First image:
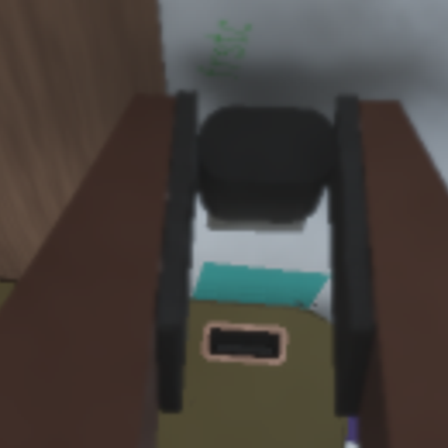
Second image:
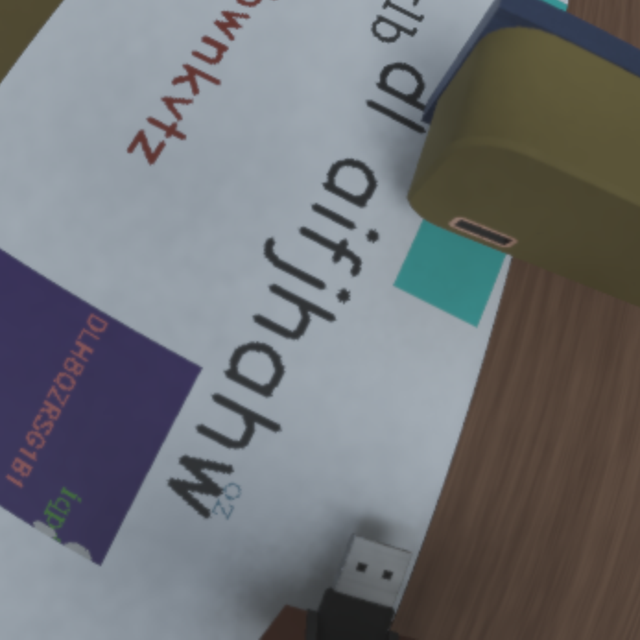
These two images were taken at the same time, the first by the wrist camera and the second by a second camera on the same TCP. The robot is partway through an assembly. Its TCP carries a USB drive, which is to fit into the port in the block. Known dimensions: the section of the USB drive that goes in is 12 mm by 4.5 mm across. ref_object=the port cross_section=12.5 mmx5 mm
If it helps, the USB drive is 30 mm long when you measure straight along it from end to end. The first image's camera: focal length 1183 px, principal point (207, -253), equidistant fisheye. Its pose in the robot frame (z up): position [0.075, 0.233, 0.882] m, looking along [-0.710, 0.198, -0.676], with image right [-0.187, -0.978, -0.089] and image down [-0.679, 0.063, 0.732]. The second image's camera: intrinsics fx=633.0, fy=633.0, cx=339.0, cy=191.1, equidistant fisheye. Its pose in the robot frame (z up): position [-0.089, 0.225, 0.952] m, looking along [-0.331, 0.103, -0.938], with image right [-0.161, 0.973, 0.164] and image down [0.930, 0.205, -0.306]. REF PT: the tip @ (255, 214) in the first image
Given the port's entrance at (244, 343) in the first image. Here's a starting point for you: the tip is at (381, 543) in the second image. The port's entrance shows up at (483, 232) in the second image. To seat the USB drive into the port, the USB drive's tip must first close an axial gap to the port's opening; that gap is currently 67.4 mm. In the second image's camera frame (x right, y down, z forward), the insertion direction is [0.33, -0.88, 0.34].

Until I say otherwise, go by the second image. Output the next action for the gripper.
Tilt the USB drive's rear end 6° further from the camera, pivoting on its tip. Twist it 3° clockwise, as seen from its rear end. Then push it straight in.
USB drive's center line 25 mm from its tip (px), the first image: (265, 157)
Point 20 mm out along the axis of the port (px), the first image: (247, 314)
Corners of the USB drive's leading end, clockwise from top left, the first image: (207, 195), (303, 199), (303, 233), (205, 230)
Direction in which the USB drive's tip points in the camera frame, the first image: [-0.01, 0.60, 0.80]
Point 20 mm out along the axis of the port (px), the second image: (457, 320)
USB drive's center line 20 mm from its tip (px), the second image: (347, 634)
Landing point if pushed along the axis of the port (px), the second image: (483, 232)
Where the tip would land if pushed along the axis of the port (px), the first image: (244, 343)
